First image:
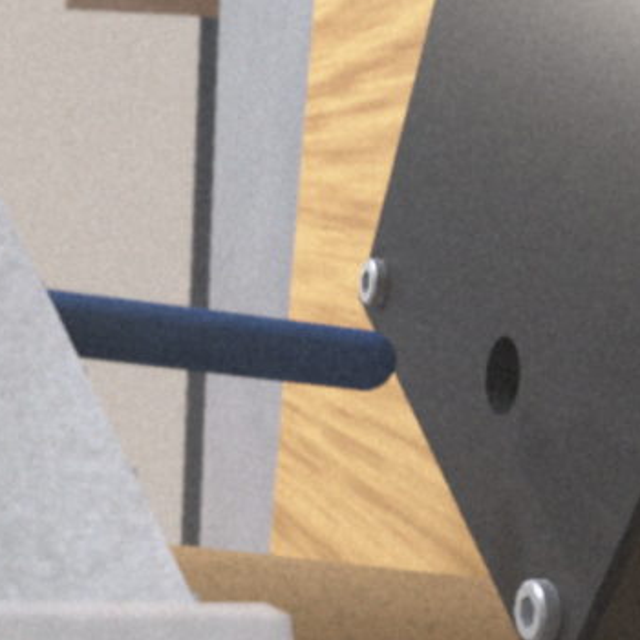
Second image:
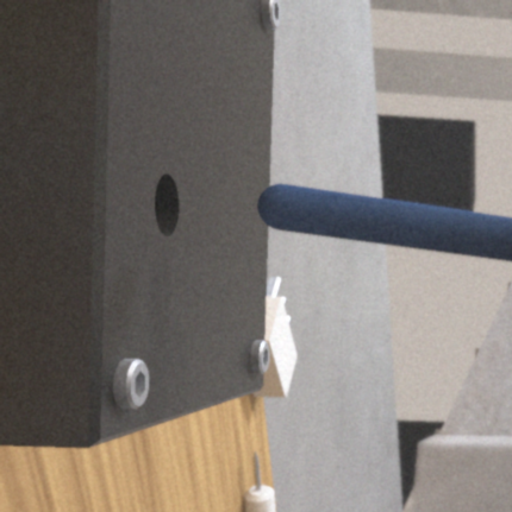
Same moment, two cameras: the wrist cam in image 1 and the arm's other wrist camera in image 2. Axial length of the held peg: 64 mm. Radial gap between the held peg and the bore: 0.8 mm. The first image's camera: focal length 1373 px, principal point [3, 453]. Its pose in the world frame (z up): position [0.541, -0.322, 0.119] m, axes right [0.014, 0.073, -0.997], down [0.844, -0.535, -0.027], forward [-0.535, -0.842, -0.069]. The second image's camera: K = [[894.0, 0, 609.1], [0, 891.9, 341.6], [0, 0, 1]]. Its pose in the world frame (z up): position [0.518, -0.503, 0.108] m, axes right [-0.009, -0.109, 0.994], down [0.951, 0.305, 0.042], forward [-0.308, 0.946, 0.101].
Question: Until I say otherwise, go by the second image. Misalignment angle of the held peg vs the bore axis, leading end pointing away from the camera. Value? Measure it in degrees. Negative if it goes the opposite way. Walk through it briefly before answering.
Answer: If it were straight, the held peg would be seen about 74° from end-on
It's seen about 82° from end-on
Its back end leans 82 - 74 = 8° away from the camera, so its leading end points towards the camera
So: -8
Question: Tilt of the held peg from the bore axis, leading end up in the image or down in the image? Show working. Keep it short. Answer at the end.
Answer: Leading end at [258, 203]
20 mm back along its center line: [443, 230]
If it were straight, that would be at [444, 214]
The difference has a component of 16.0 px down in the image
At about 8.94 px/mm, that's 16.0 / 8.94 = 1.8 mm
Its back end leans asin(1.8 / 20) = 5° that way, so its leading end points up in the image
So: up
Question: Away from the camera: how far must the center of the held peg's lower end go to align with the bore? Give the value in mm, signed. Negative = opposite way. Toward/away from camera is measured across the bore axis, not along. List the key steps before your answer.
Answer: The second image: leading end at [258, 203], bore at [167, 205]
The first image: leading end at [392, 363], bore at [502, 375]
Let g be the gap along the axis, d the offset away from the second image's camera, and s the offset downward in the second image
s ≈ -0.7 mm
In the second image it looks 8.8 mm out along the axis: 0.94 g + 0.35 d = 8.8
In the first image it looks -0.7 mm across the axis (down is positive): -0.88 d + 0.47 s = -0.7
Solving: g = 9.2 mm, d = 0.4 mm
So: -0.4
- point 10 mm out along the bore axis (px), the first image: [384, 372]
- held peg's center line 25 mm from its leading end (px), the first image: [104, 328]
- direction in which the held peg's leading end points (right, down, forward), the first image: [0.97, 0.10, 0.22]
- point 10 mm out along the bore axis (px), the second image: [263, 210]
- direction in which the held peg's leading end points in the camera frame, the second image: [-0.96, -0.11, -0.25]
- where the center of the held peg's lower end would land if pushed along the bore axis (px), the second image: [168, 198]
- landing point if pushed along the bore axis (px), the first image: [500, 367]
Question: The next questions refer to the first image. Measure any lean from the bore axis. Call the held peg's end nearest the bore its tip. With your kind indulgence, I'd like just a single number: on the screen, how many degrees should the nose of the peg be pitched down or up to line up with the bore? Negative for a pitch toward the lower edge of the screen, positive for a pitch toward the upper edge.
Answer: +5°
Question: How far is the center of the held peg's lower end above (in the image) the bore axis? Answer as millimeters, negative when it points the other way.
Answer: 0.7
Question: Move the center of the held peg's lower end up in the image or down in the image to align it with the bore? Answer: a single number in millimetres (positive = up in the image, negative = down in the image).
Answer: -0.7
